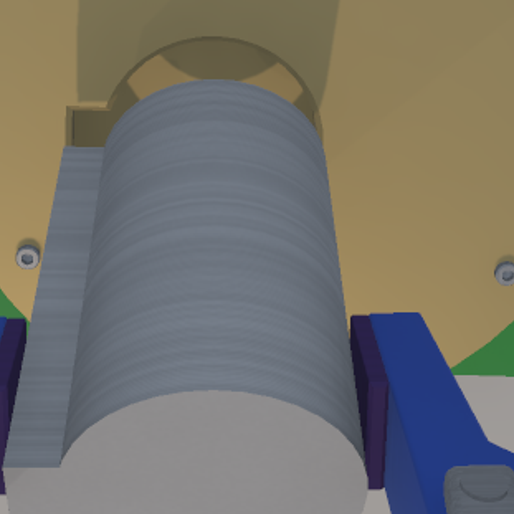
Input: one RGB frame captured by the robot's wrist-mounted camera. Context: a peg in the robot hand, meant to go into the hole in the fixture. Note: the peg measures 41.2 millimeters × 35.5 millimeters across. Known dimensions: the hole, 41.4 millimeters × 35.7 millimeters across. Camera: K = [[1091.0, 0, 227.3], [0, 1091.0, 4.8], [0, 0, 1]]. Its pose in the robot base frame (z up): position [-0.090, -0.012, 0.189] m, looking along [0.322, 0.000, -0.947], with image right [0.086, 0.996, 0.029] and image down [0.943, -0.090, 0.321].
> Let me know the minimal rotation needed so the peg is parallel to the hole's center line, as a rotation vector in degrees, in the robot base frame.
[-3, -17, 0]
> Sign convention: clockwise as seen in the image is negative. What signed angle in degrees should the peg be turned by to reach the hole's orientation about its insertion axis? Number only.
-2.6
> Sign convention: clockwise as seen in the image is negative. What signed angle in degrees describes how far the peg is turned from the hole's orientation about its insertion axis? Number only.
2.6
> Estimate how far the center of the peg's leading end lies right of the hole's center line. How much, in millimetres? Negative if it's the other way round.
0.1
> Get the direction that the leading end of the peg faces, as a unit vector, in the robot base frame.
[-0.22, 0.04, -0.97]
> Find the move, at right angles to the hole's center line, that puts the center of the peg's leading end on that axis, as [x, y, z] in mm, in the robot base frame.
[0.0, -0.1, 0.0]
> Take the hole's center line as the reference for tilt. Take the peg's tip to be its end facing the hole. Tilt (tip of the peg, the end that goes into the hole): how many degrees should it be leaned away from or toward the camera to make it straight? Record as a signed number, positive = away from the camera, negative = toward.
17.1°
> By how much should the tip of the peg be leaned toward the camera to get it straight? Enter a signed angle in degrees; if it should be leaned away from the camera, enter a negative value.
-17.1°
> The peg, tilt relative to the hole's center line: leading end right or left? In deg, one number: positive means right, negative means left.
2.2
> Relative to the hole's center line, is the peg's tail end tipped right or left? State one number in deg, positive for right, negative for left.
-2.2
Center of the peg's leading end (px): [213, 170]
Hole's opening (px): [211, 143]
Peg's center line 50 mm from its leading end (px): [212, 444]
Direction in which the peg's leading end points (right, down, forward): [-0.01, -0.52, 0.85]
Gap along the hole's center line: 11.5 mm
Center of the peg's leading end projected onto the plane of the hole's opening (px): [212, 143]
